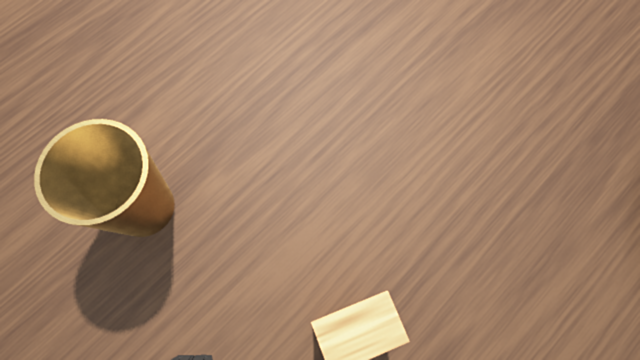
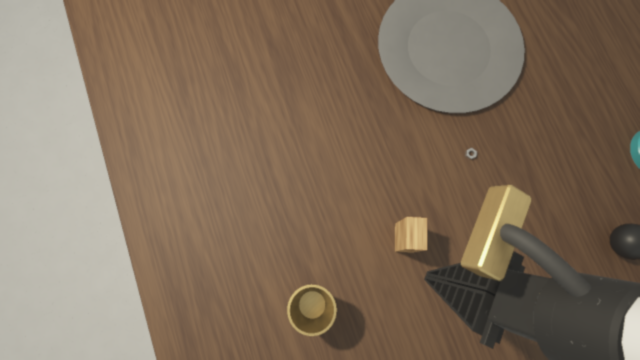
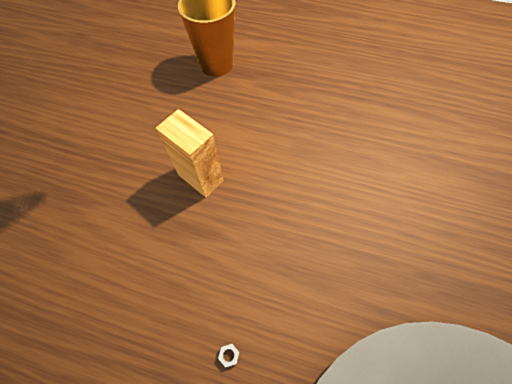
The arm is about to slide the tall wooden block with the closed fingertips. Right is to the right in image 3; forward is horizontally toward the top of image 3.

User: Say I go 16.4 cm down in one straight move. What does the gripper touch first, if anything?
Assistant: Nothing
